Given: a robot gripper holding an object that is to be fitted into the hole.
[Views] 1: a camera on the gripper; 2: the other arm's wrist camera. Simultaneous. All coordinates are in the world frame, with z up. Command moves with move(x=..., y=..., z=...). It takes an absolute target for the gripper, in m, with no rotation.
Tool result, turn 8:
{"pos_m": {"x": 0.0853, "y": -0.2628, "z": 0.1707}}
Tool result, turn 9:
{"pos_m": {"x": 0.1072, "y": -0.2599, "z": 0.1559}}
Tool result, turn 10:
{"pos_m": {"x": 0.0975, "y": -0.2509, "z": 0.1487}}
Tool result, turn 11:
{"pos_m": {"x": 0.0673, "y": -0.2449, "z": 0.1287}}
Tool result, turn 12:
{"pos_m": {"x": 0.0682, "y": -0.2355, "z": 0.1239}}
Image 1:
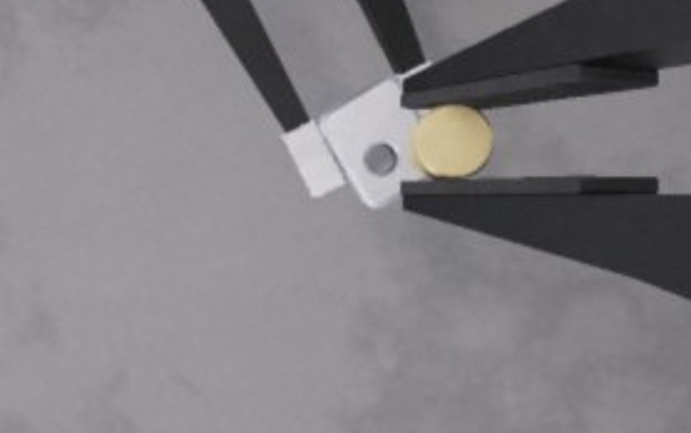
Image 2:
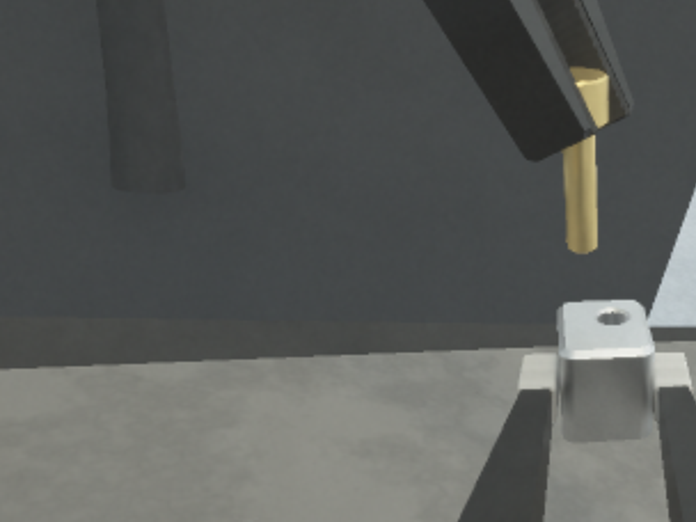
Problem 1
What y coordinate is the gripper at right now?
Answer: -0.2355 m
